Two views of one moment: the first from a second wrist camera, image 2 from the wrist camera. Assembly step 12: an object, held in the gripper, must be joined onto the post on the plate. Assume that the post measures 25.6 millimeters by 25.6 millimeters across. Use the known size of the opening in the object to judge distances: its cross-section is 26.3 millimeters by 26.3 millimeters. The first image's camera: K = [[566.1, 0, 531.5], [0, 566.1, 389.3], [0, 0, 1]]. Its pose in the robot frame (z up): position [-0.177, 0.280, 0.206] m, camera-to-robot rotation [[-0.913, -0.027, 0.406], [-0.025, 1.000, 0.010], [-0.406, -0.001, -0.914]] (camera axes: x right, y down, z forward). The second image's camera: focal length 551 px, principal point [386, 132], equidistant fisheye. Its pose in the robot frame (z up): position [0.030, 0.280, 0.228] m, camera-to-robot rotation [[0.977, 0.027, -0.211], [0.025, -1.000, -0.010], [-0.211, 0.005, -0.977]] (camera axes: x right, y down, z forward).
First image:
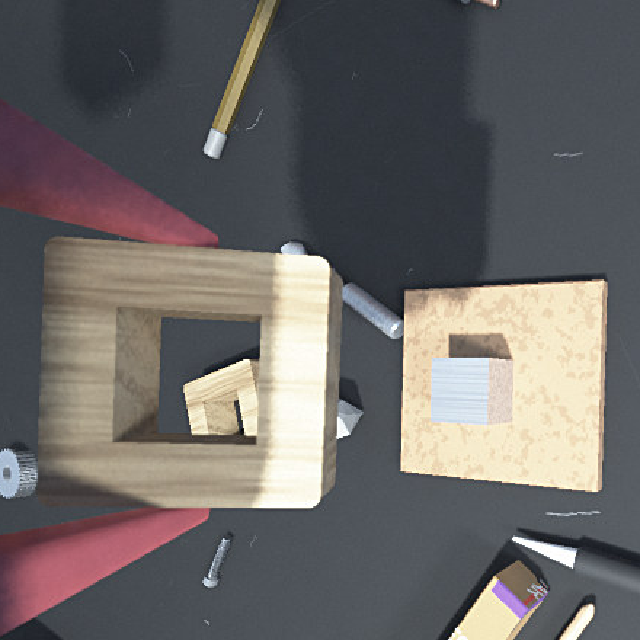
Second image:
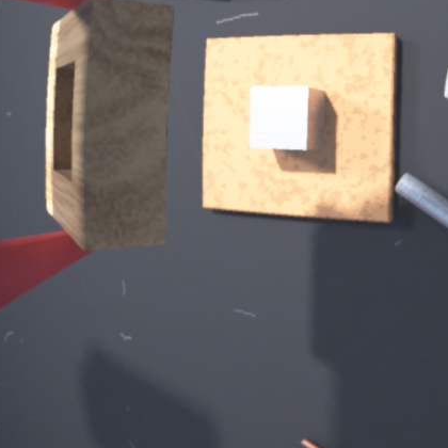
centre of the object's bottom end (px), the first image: [222, 377]
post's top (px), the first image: [458, 390]
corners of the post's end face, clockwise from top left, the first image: [431, 357], [488, 357], [487, 425], [430, 421]
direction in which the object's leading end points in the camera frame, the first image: [-0.17, -0.02, 0.98]
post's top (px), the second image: [278, 117]
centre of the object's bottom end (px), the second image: [131, 122]
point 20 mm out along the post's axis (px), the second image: [257, 116]
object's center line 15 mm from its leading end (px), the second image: [75, 120]
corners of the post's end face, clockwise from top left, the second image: [251, 86], [307, 86], [306, 149], [249, 147]
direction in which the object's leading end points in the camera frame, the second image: [0.72, 0.02, 0.69]
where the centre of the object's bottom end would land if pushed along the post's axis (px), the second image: [283, 124]
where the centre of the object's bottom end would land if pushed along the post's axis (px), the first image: [453, 382]
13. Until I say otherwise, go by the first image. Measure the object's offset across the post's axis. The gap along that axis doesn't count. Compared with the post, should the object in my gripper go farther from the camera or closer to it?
It should go closer to the camera.
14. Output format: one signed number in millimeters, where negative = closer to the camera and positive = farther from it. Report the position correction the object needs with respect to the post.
-2.5
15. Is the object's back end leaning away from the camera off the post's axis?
no
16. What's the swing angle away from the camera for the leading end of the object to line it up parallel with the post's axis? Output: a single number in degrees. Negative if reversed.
-34
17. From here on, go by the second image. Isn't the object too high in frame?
No
